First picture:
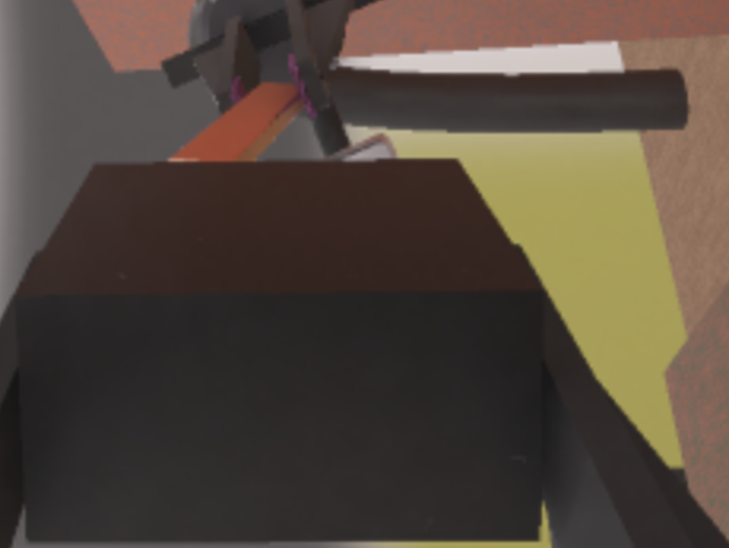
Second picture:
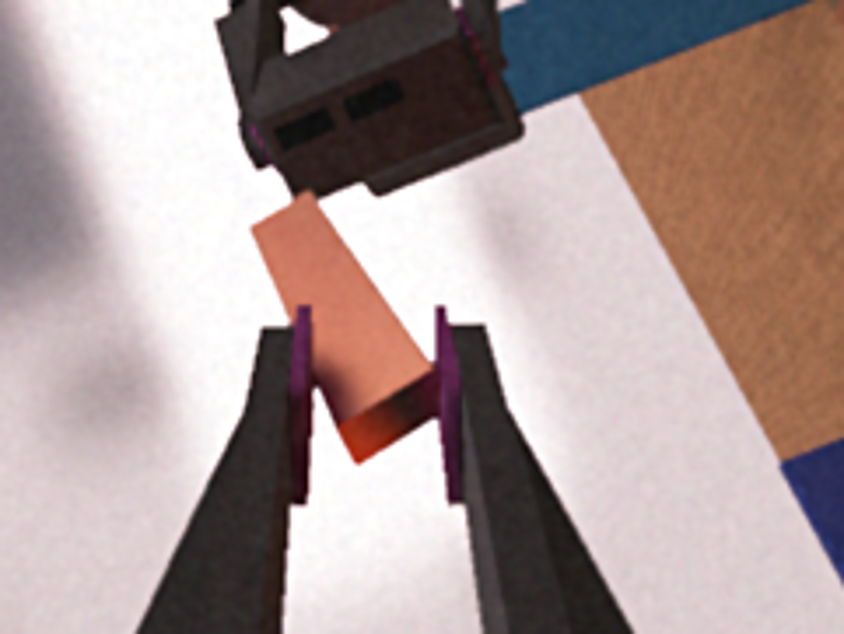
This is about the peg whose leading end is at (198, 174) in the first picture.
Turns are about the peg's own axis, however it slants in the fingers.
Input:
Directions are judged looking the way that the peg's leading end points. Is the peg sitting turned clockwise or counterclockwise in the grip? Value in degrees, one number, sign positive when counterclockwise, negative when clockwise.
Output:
25
